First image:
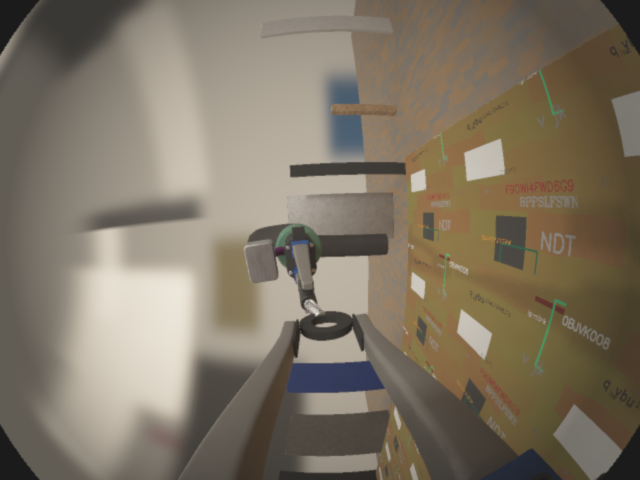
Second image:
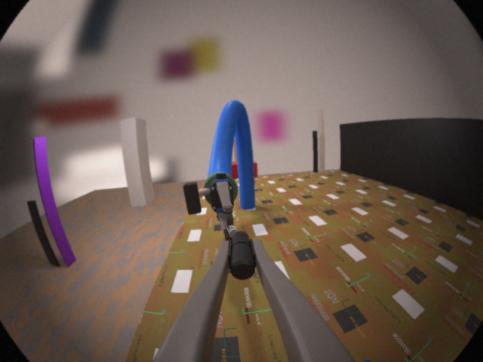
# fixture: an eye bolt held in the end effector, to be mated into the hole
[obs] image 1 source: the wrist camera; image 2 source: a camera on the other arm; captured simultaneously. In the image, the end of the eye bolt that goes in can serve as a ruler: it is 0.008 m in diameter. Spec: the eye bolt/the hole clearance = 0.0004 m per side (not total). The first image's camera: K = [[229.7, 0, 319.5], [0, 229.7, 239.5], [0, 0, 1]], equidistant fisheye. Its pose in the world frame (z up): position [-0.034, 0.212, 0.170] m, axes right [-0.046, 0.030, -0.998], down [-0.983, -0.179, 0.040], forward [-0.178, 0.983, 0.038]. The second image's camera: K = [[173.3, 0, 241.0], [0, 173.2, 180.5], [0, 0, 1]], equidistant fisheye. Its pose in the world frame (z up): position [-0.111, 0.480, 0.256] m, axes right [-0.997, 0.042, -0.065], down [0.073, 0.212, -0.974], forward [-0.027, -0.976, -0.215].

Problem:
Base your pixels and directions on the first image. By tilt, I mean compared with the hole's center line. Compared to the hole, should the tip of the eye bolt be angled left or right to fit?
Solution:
Right.
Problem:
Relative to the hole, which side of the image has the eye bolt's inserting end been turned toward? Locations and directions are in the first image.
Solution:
Left
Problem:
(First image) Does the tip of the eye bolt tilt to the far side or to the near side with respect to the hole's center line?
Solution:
far side
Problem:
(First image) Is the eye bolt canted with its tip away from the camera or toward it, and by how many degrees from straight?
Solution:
Tip away from the camera, 6°
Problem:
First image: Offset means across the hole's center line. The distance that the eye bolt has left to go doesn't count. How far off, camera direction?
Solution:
5 mm too close to the camera.
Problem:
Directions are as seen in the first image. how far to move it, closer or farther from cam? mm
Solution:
farther, 5 mm
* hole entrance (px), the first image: [309, 303]
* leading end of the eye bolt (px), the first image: [309, 304]
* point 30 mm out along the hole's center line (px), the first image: [313, 324]
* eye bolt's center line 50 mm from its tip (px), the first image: [333, 333]
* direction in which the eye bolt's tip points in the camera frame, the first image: [-0.28, -0.03, 0.96]
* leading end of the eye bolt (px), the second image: [234, 233]
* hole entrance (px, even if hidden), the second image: [240, 238]
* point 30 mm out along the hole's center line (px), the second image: [239, 226]
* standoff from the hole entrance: 11 mm
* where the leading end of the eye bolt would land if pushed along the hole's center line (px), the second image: [234, 239]
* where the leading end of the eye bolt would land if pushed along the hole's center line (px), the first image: [308, 297]
